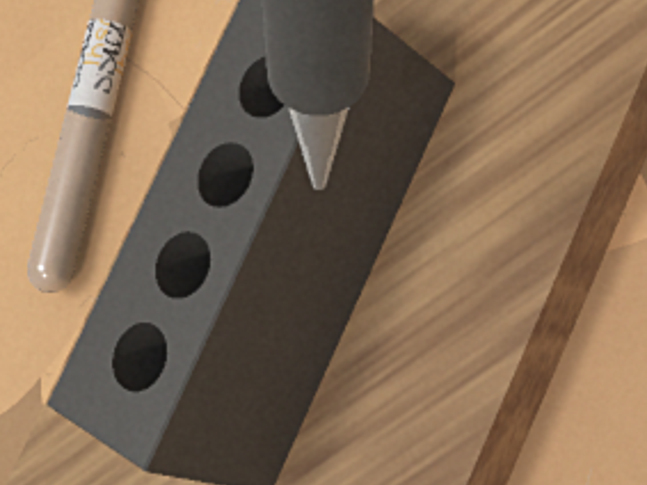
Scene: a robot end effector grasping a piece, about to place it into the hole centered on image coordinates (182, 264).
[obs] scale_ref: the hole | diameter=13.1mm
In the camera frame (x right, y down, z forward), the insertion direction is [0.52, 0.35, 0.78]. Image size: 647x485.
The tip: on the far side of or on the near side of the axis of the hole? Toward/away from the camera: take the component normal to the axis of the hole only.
near side
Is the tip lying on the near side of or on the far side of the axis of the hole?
near side
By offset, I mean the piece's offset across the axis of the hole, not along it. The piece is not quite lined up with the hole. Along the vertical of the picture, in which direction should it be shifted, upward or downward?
Downward
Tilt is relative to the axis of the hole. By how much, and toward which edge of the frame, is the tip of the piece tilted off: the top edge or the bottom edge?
19° toward the bottom edge
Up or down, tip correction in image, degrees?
Up 19°
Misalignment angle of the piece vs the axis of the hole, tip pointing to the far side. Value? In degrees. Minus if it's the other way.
+24
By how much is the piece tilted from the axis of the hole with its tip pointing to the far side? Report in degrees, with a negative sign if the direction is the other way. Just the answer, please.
+24
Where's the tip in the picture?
(319, 183)
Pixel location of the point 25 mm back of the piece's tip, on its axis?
(318, 117)
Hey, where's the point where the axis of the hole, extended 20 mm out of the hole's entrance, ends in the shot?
(116, 238)
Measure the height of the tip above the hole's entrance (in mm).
7 mm
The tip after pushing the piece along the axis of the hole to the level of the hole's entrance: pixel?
(338, 194)
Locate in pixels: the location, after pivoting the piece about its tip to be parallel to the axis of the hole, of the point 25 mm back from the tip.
(241, 140)
